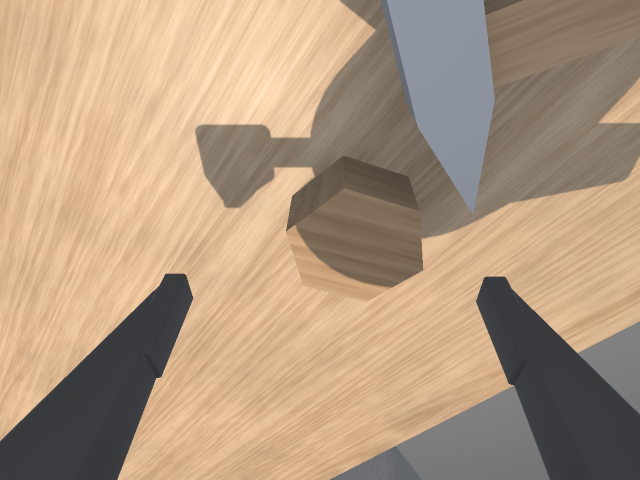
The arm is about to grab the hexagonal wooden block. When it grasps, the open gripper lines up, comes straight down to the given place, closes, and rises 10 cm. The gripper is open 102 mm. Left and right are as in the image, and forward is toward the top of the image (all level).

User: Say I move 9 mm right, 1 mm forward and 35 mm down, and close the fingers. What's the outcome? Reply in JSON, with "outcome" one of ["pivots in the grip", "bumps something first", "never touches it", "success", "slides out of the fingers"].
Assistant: {"outcome": "success"}

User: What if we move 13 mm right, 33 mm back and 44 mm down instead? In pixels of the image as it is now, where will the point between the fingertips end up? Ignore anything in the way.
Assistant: [357, 274]

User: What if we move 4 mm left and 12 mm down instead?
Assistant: [322, 265]

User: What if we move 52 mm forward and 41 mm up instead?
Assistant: [337, 243]
